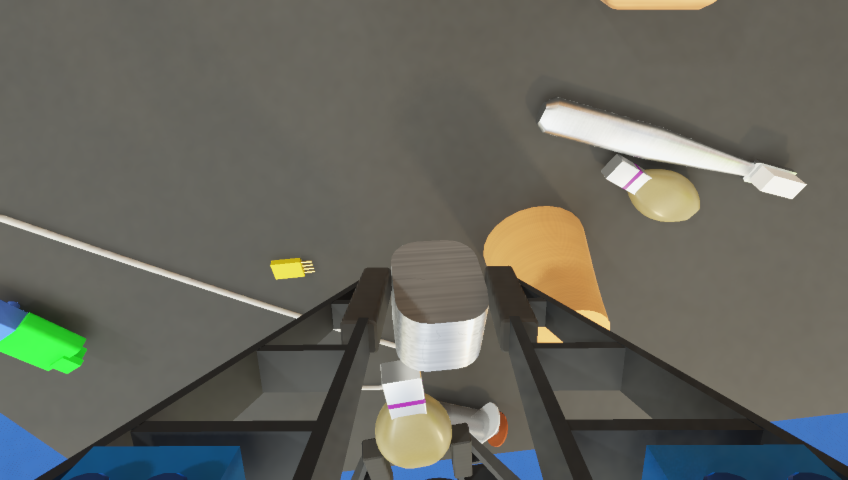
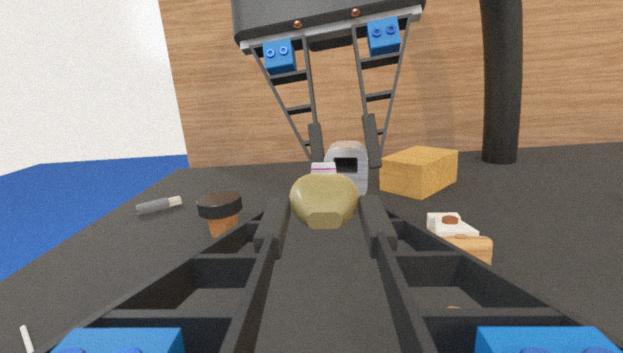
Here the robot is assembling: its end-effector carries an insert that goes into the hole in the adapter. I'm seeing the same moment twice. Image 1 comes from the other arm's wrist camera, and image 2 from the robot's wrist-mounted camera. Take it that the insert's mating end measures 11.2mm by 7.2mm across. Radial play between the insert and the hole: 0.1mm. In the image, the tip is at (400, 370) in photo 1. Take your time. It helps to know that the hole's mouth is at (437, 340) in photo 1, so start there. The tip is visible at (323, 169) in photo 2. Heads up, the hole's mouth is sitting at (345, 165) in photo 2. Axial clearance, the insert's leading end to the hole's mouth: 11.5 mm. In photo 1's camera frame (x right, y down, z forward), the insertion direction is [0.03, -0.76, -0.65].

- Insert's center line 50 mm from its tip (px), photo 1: (417, 447)
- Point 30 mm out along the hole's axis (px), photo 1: (432, 398)
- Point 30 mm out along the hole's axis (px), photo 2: (341, 182)
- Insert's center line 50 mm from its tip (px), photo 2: (324, 208)
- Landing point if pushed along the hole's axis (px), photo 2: (326, 163)
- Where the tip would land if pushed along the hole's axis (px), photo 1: (400, 346)
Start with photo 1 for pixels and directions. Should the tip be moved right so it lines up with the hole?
Yes
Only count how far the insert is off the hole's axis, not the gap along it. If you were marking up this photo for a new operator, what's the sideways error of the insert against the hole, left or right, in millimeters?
Left, 9.8 mm
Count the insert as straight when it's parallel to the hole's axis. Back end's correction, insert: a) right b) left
b
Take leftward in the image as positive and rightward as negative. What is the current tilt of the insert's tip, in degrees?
7°
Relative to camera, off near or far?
Near
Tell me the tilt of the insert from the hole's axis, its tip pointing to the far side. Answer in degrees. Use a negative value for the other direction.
-1
